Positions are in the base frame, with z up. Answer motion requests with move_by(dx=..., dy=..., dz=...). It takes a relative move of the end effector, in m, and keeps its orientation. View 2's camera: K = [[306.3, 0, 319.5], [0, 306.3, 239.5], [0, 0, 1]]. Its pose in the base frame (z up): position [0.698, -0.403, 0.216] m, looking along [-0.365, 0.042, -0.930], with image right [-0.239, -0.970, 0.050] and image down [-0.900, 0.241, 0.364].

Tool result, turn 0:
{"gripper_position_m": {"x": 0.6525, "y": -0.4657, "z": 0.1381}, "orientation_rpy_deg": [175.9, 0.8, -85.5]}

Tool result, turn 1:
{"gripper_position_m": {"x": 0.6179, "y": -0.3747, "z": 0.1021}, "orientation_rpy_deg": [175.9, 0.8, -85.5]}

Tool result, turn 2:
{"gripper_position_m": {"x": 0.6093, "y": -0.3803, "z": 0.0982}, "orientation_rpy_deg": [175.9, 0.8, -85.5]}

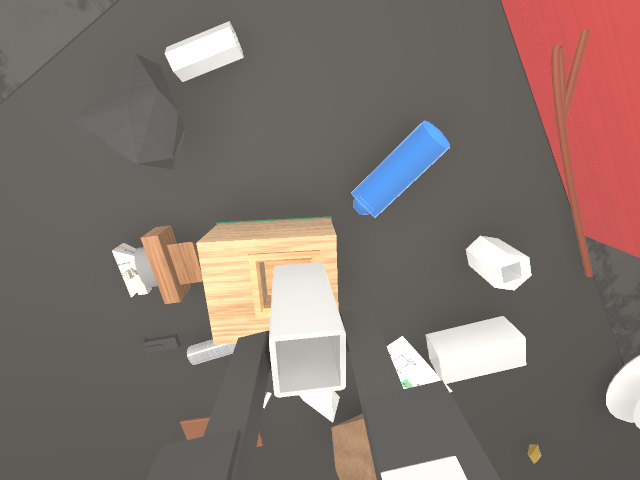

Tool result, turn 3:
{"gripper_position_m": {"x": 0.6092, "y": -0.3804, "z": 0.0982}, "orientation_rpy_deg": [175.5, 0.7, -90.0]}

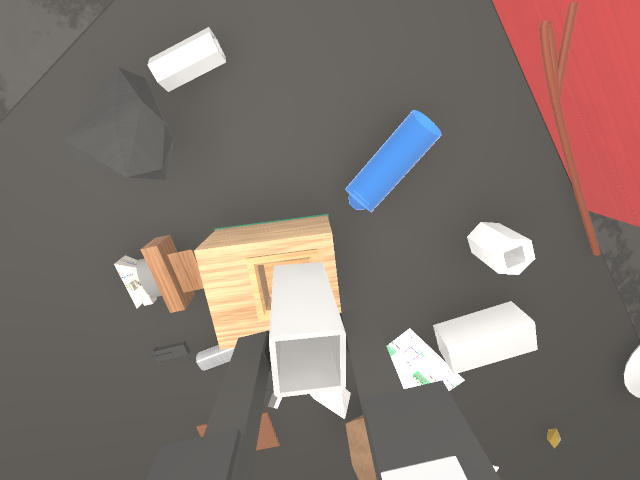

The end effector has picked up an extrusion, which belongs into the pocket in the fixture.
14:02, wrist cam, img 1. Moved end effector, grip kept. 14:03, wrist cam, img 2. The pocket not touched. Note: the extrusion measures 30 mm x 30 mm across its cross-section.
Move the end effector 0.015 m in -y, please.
move_by(dx=0.0000, dy=-0.0150, dz=0.0000)

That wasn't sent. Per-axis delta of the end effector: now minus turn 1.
{"x": -0.0087, "y": -0.0057, "z": -0.0039}
